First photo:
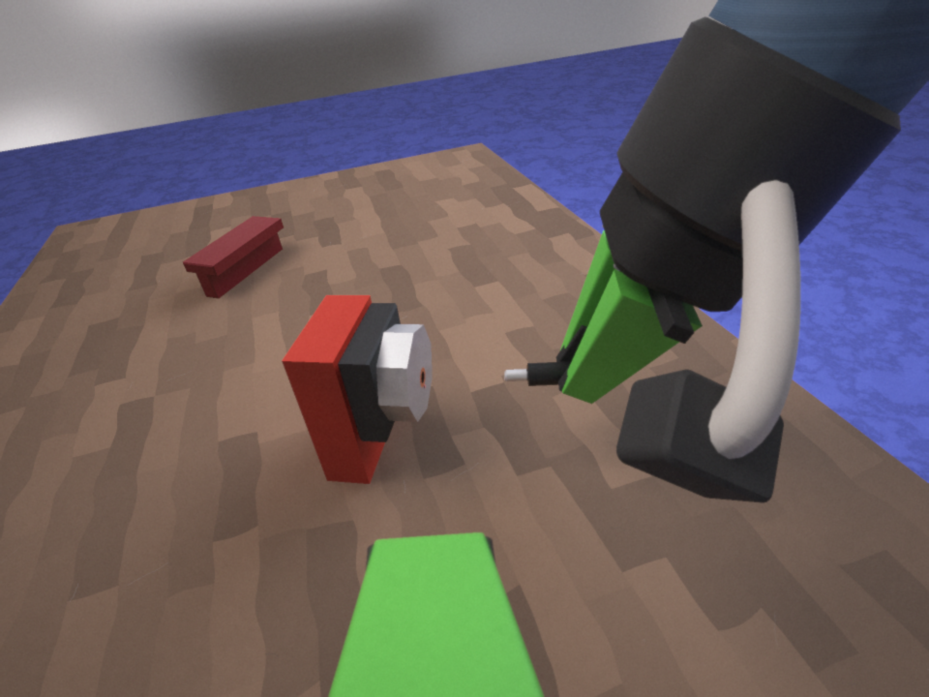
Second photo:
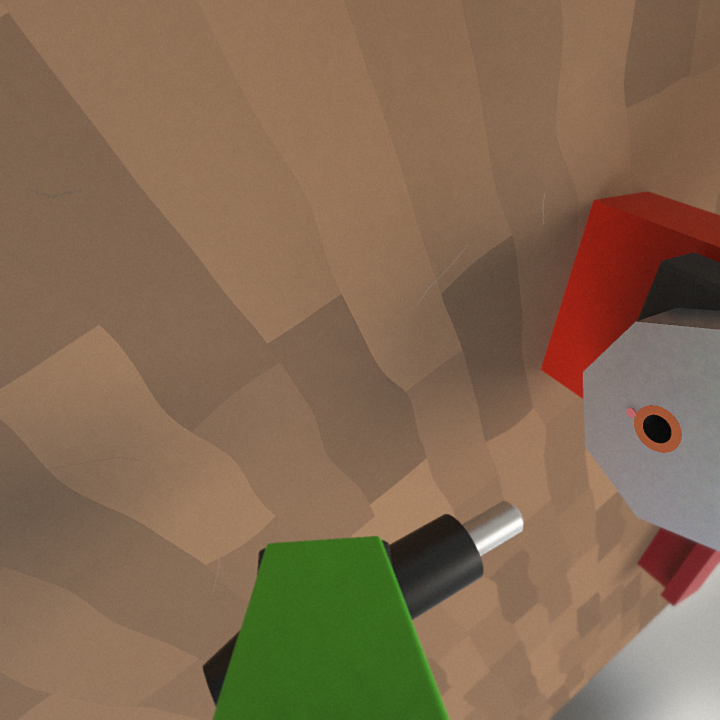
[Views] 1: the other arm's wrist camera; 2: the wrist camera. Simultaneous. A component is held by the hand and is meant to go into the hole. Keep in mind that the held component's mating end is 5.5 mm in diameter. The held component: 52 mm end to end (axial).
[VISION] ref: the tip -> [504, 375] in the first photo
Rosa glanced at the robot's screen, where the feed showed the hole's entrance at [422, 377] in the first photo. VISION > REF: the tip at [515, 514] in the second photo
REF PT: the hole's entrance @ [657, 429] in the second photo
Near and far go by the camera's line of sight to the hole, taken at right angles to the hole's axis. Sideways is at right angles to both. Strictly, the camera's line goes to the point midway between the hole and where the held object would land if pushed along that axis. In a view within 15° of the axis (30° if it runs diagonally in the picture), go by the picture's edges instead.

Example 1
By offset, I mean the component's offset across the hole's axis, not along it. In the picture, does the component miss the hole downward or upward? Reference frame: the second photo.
It misses downward in the picture.
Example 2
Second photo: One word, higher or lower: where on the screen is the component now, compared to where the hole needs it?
lower
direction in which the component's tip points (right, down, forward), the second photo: [0.87, -0.36, 0.34]
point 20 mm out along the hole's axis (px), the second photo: [591, 462]
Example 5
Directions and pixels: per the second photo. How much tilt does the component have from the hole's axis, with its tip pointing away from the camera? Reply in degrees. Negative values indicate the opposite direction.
-10
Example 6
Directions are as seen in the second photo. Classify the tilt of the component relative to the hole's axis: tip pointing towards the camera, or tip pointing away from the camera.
towards
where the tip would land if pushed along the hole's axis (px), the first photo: [423, 372]
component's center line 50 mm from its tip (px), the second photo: [226, 683]
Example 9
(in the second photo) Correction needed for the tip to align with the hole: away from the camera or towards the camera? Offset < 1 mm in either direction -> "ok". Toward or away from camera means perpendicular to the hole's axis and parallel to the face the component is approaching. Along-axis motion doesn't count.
towards
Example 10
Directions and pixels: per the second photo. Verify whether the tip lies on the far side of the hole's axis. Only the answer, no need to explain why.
yes
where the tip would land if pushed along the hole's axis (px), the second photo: [657, 440]
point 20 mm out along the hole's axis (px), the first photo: [463, 379]
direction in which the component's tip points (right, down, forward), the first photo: [-1.00, 0.05, 0.02]
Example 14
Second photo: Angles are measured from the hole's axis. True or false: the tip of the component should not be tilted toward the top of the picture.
True
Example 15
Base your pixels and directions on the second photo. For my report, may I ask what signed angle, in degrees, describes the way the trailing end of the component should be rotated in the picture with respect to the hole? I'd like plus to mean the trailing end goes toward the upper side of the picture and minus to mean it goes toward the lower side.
+3°
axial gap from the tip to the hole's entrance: 0.039 m
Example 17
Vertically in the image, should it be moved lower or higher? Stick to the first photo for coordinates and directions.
Lower
